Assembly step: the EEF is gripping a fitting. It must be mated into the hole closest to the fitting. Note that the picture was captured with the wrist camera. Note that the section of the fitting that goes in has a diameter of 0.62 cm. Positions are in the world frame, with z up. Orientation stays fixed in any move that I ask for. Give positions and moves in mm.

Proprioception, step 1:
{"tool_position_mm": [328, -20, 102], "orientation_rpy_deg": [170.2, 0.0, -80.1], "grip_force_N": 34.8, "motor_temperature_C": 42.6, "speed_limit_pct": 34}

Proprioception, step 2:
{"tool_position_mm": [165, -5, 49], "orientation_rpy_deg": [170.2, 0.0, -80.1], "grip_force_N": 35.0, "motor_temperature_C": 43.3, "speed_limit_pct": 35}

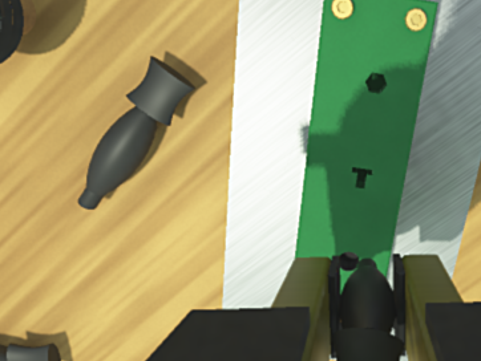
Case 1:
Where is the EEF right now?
[165, -5, 49]
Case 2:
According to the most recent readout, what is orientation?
[170.2, 0.0, -80.1]
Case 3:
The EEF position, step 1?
[328, -20, 102]
